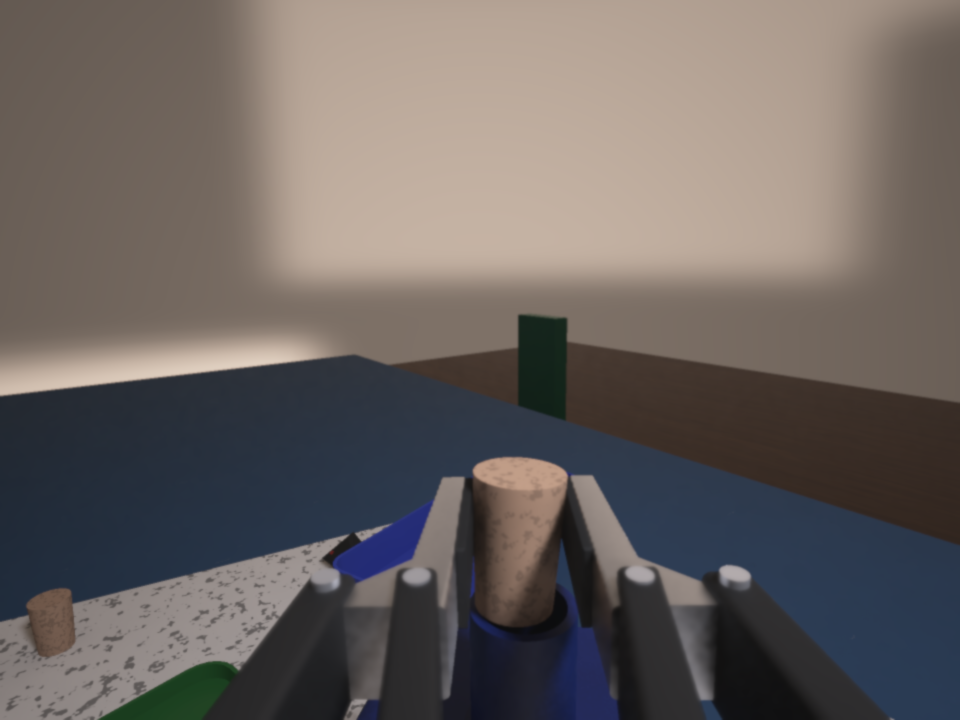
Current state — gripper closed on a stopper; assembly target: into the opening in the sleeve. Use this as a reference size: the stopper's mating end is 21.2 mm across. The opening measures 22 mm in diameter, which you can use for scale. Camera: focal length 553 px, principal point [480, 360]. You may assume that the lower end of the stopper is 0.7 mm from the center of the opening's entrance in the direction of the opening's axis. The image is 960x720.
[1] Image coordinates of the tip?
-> [513, 602]
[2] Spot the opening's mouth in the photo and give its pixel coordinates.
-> [523, 604]
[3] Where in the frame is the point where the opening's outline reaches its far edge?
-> [522, 579]
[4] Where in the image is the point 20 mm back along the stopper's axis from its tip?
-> [517, 526]
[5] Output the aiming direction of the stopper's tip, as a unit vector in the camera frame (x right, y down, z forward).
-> [-0.04, 0.99, 0.14]
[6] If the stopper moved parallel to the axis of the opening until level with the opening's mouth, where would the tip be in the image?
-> [513, 605]
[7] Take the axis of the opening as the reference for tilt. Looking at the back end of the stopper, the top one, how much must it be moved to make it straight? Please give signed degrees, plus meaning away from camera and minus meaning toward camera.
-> -2°
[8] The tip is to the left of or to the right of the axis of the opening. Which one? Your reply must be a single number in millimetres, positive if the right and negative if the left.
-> -2.3
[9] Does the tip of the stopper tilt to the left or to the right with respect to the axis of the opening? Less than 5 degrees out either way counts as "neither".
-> neither
